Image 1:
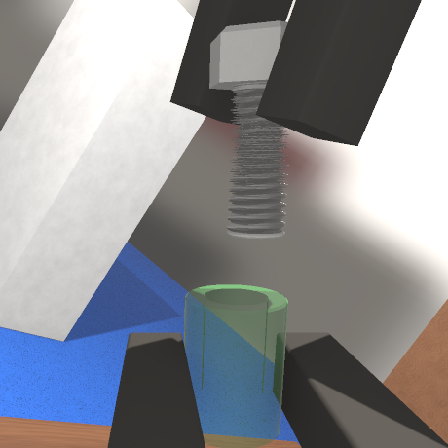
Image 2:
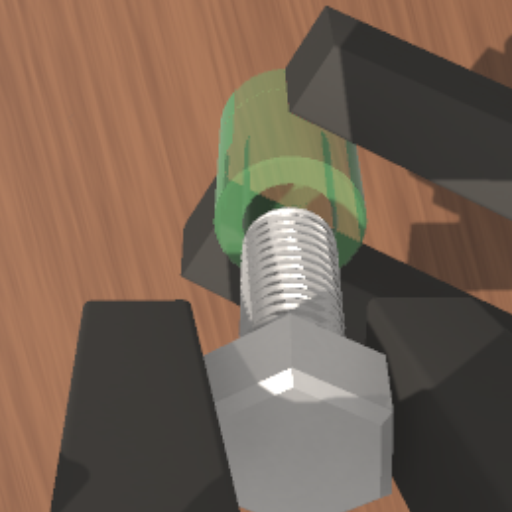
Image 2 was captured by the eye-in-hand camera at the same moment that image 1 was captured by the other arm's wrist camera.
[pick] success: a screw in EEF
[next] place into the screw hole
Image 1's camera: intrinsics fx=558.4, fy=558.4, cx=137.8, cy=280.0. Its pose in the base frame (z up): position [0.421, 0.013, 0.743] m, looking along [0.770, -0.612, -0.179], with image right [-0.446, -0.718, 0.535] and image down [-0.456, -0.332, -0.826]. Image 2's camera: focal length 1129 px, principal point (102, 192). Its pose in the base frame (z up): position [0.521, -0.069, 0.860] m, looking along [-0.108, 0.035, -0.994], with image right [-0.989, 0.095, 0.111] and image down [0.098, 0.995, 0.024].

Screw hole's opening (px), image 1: (236, 296)
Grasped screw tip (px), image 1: (255, 234)
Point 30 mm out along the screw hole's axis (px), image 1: (243, 113)
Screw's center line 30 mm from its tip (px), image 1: (264, 46)
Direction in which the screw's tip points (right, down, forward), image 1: [0.00, 0.97, 0.23]
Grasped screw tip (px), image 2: (289, 244)
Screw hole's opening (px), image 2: (289, 224)
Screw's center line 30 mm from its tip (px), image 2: (294, 443)
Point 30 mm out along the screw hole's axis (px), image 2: (296, 397)
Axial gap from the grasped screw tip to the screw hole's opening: 10 mm
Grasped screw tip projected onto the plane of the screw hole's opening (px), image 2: (287, 194)
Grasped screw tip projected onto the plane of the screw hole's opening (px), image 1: (252, 293)
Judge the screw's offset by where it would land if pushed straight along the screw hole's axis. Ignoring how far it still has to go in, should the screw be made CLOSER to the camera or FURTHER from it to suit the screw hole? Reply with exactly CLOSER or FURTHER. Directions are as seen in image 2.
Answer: FURTHER
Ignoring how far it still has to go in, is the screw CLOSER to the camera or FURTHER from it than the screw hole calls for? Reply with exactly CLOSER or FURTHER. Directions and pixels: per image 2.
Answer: CLOSER
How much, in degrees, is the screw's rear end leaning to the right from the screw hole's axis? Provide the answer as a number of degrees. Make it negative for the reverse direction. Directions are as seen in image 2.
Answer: 0
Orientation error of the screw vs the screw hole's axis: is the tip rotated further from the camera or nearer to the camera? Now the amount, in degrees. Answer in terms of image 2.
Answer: 0 deg
